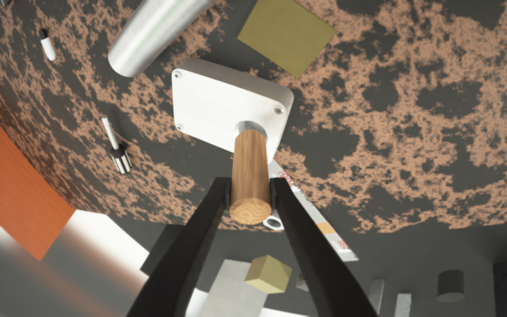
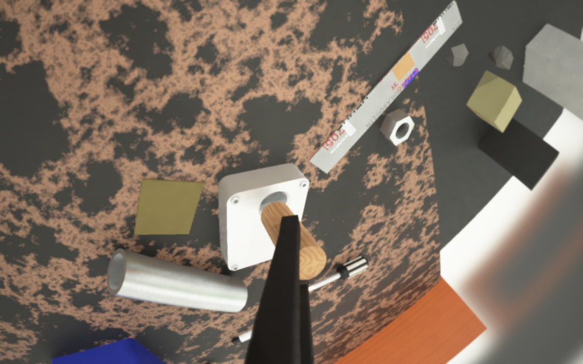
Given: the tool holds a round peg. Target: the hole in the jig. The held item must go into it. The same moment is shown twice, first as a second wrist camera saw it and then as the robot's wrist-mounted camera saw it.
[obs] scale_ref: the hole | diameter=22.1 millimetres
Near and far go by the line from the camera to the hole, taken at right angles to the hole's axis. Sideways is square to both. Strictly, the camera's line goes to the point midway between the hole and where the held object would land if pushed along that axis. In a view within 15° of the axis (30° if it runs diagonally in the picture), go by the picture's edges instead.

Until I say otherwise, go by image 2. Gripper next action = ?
Tilt the round peg's back end 22° farther from the camera, pivoting on its tip. Shift the round peg 3.6 mm right and 5.3 mm farther from the camera. Then guide it straight in.
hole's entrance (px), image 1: (251, 134)
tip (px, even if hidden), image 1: (250, 140)
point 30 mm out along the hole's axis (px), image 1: (234, 163)
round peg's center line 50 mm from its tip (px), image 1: (250, 196)
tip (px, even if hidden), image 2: (275, 214)
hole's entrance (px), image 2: (274, 205)
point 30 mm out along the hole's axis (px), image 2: (294, 234)
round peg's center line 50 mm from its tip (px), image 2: (300, 253)
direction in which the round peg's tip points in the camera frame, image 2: [-0.32, -0.33, 0.89]
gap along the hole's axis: 11.4 mm
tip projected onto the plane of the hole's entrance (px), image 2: (268, 204)
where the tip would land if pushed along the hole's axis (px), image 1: (256, 130)
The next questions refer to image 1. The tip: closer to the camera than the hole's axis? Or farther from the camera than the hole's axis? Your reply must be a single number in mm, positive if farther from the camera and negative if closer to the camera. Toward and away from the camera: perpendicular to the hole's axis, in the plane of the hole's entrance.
-6.2
